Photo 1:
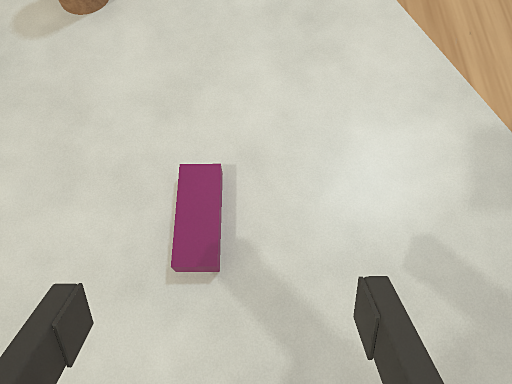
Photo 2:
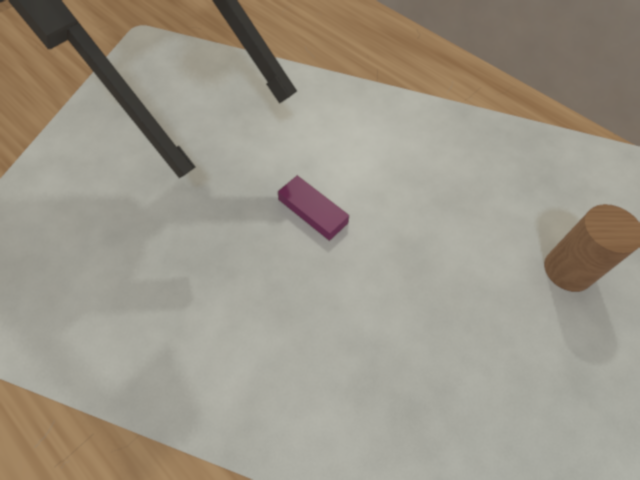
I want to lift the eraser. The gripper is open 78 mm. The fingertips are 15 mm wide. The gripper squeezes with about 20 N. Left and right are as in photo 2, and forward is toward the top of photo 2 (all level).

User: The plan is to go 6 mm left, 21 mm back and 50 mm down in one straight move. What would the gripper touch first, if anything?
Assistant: Nothing
